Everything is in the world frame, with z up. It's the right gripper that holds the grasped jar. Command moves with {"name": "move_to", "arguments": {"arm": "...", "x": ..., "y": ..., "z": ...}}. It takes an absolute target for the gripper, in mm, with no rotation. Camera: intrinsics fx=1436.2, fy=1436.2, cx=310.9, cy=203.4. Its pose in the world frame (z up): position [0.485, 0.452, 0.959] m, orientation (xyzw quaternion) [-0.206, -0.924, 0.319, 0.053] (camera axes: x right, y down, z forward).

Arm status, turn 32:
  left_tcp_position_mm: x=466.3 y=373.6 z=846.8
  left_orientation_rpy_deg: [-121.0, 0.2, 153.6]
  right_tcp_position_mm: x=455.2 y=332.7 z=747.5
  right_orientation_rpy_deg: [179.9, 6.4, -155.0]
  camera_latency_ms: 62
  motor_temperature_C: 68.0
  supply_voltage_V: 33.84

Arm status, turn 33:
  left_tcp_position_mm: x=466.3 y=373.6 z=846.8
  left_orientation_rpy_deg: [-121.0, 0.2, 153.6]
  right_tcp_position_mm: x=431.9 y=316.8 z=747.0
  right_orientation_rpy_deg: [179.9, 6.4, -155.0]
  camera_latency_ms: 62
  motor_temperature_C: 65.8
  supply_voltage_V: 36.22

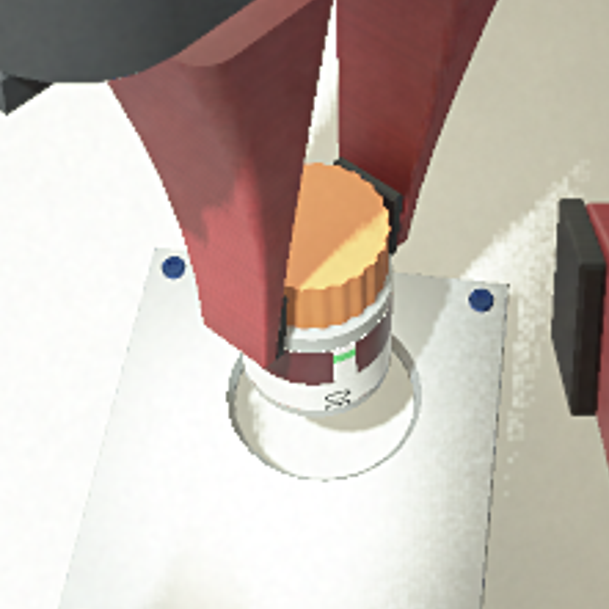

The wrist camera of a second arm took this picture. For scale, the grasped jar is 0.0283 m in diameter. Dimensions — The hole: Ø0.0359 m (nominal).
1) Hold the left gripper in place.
{"name": "move_to", "arguments": {"arm": "left", "x": 466.3, "y": 373.6, "z": 846.8}}
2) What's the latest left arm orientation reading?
[-121.0, 0.2, 153.6]
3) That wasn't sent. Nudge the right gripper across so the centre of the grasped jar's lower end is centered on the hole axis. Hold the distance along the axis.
{"name": "move_to", "arguments": {"arm": "right", "x": 431.4, "y": 317.9, "z": 747.0}}
